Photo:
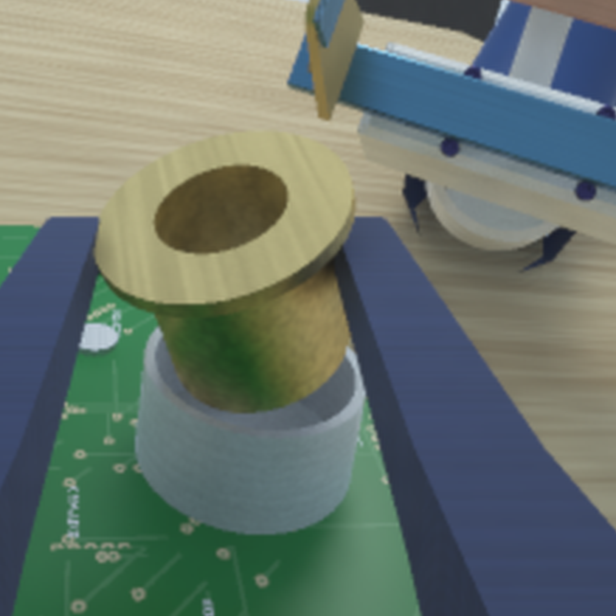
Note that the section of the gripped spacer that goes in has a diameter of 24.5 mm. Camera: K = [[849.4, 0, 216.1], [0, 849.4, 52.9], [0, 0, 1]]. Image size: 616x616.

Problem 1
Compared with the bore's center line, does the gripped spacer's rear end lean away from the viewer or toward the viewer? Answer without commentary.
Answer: toward

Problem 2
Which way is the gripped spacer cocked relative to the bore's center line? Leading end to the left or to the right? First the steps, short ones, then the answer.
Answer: Leading end at (260, 337)
20 mm back along its center line: (225, 223)
If it were straight, that would be at (280, 201)
The difference has a component of 49.9 px to the left
At about 7.81 px/mm, that's 49.9 / 7.81 = 6.4 mm
Its rear end leans asin(6.4 / 20) = 19° that way, so its leading end points to the right
So: right

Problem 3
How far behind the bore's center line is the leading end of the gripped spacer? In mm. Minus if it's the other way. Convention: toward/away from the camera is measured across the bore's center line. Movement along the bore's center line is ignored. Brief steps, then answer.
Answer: Leading end at (260, 337), bore at (255, 362)
Gap along the axis ≈ 5.2 mm
Pushed straight in, it lands at (255, 370)
Its miss has a component of 8.2 px toward the viewer
Scale that way ≈ 4.18 px/mm
Offset = 8.2 / 4.18 = 2.0 mm
So: -2.0
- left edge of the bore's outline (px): (157, 344)
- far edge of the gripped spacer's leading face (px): (262, 274)
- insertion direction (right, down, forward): [-0.12, 0.97, 0.23]
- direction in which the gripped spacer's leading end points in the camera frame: [0.24, 0.87, 0.44]
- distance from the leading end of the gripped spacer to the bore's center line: 2.0 mm
